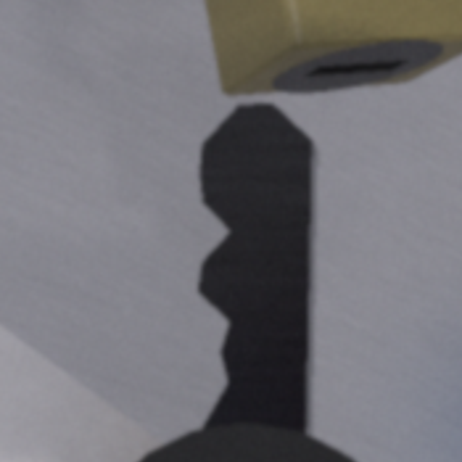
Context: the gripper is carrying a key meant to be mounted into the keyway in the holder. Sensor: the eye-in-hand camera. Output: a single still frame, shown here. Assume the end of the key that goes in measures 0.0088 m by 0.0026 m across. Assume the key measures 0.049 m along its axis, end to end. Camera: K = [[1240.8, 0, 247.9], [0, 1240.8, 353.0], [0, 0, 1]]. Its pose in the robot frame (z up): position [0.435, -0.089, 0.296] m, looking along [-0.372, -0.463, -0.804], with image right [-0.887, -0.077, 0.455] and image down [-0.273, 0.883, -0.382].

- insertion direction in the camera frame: [-0.19, -0.98, 0.01]
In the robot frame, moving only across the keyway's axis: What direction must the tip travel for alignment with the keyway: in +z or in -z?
-z
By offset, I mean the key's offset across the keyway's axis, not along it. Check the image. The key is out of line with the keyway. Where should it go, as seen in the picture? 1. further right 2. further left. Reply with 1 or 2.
1
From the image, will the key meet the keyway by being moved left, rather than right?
No
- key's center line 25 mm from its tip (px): [251, 434]
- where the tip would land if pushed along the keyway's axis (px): [249, 58]
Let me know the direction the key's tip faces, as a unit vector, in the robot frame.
[0.21, -0.93, 0.31]
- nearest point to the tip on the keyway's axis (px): [365, 113]
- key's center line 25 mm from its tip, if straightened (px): [319, 428]
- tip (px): [259, 108]
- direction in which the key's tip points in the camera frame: [0.02, -0.99, 0.11]
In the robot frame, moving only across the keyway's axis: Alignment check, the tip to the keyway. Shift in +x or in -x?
-x
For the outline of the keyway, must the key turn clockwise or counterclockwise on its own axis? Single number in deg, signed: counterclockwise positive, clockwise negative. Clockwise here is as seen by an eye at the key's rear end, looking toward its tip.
-39
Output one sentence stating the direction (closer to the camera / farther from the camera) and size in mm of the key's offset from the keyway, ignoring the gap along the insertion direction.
The key is 11 mm closer to the camera.
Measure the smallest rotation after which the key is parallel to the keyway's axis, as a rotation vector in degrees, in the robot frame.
[0, 4, 13]
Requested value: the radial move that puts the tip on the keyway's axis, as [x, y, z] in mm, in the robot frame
[-11.5, -6.8, -3.4]
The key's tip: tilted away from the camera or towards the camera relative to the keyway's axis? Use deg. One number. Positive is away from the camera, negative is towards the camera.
+7
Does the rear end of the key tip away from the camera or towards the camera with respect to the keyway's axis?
towards
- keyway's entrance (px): [357, 67]
